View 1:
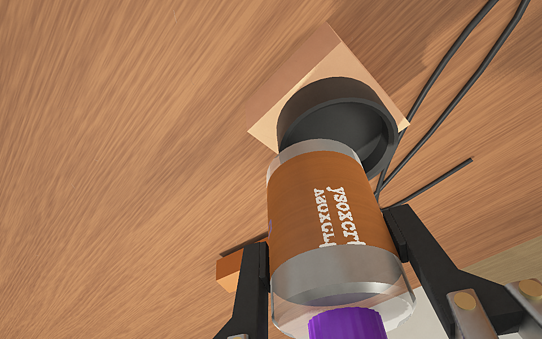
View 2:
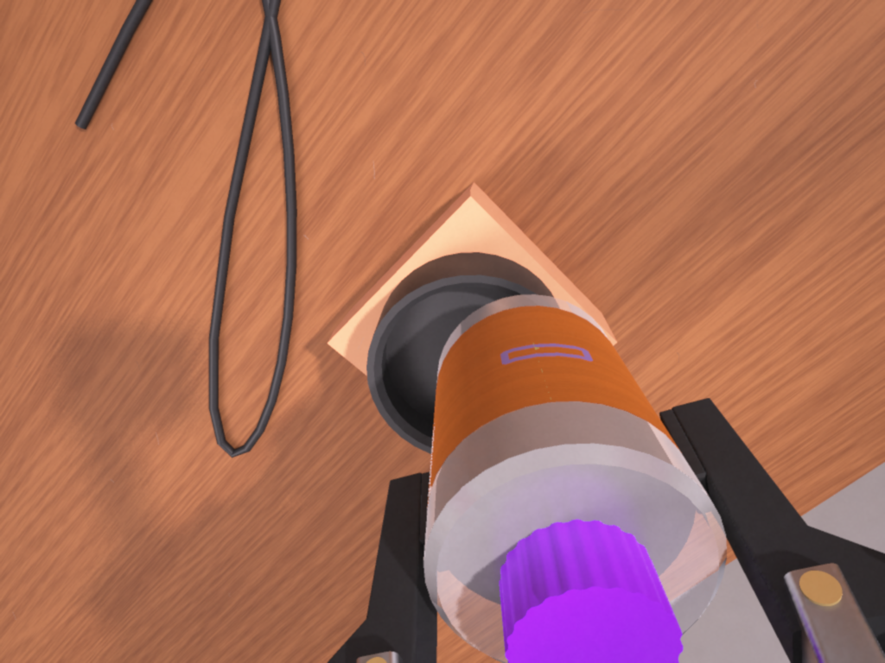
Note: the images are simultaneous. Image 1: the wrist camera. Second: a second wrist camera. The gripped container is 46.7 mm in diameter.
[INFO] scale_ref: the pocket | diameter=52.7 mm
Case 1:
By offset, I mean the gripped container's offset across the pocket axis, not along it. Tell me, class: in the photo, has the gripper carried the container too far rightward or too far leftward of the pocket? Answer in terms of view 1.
It has carried it too far leftward.
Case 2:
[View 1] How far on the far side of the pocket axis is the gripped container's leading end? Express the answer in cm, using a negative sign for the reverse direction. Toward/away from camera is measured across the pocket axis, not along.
+0.08
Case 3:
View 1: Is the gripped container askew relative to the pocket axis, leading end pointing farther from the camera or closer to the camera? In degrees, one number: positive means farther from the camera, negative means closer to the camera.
-1
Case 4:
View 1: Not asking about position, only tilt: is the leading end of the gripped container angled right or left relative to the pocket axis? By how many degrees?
1° right
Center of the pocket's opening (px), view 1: (338, 151)
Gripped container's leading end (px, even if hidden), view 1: (312, 173)
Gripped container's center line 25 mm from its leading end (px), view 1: (321, 213)
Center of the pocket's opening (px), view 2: (471, 375)
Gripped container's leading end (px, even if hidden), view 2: (524, 374)
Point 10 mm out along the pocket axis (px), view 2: (471, 392)
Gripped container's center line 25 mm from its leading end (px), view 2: (537, 425)
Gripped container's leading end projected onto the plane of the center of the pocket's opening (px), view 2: (521, 358)
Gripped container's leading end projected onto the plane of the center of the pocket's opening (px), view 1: (309, 161)
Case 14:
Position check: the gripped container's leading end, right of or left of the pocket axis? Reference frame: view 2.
Right
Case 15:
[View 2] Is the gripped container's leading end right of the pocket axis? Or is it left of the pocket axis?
Right
